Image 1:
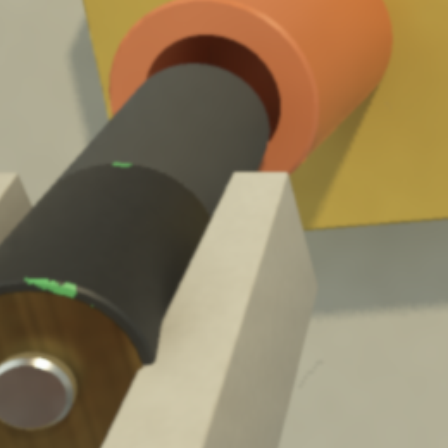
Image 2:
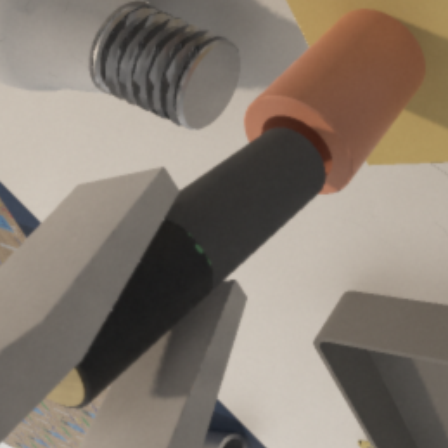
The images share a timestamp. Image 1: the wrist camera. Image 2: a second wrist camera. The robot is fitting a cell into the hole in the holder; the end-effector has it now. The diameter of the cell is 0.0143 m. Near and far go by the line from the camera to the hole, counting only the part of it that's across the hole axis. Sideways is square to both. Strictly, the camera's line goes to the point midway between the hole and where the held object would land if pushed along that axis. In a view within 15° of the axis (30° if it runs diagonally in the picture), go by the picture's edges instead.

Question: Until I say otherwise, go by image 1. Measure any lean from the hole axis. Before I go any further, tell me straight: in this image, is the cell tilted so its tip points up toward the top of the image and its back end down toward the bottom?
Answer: Yes

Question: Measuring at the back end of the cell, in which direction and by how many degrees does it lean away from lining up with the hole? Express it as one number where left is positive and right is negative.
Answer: -11°

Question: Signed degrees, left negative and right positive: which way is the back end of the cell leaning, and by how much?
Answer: +11°

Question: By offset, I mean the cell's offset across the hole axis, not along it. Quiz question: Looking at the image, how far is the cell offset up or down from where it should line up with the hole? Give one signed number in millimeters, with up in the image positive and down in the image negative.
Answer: -1.8 mm
